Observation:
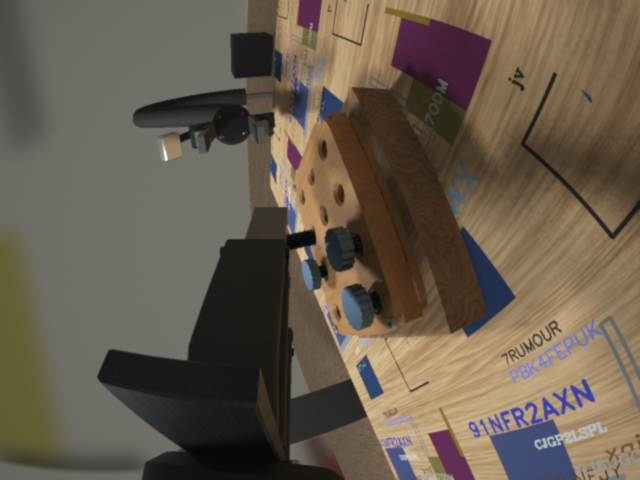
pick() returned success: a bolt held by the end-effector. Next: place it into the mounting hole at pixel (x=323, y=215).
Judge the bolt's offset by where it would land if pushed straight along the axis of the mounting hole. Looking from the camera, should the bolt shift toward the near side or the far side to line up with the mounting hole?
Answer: Far side
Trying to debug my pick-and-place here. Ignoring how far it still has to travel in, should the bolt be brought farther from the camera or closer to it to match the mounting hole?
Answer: Farther
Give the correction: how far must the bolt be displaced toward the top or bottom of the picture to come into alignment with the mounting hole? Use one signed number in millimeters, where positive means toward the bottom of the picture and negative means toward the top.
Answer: -12.2 mm
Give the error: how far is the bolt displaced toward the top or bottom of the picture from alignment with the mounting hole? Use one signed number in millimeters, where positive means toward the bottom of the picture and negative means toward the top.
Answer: +12.2 mm
